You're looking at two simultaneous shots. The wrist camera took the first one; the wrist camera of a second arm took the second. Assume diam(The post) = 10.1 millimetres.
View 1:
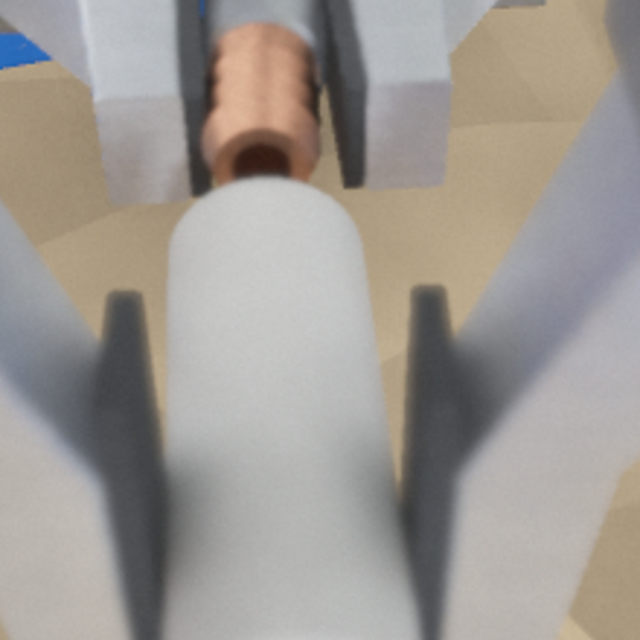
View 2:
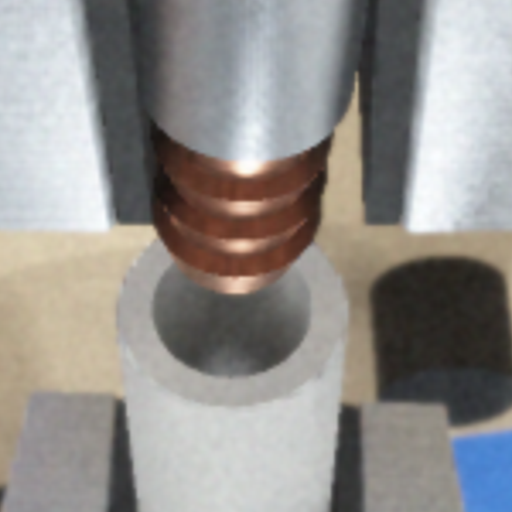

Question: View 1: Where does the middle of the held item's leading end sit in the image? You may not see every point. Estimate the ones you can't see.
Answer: (265, 258)
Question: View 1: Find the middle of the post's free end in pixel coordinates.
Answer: (261, 169)
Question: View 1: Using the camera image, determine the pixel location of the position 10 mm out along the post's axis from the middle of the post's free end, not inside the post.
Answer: (261, 244)
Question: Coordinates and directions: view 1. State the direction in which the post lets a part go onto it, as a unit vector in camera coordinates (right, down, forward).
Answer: [-0.03, -0.75, 0.66]
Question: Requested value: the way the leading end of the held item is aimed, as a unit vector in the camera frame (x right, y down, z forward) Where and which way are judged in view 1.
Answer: [-0.07, -0.75, 0.65]
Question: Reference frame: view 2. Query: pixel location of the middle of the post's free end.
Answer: (233, 237)
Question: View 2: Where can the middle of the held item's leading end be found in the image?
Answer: (232, 306)
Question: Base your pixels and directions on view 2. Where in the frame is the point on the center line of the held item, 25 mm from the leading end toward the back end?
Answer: (233, 477)
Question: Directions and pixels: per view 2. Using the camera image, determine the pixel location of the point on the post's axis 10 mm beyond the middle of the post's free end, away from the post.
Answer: (227, 324)
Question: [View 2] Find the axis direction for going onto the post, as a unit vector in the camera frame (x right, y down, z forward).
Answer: [0.07, -0.65, -0.76]
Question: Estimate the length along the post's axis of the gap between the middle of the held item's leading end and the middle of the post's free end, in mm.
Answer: 10 mm
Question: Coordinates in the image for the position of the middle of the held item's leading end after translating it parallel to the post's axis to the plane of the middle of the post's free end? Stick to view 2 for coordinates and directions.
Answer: (239, 218)
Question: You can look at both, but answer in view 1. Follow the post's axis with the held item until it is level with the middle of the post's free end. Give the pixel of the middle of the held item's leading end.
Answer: (266, 183)
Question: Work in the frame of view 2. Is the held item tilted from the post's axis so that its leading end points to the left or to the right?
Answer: left
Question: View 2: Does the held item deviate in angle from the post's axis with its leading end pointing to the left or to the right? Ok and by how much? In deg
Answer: left, 3 deg
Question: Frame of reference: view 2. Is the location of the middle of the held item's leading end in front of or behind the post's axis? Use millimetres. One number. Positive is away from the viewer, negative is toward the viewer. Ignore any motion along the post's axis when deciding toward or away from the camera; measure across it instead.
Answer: 1
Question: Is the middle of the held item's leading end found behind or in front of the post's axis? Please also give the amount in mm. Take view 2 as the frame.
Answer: behind, 1 mm
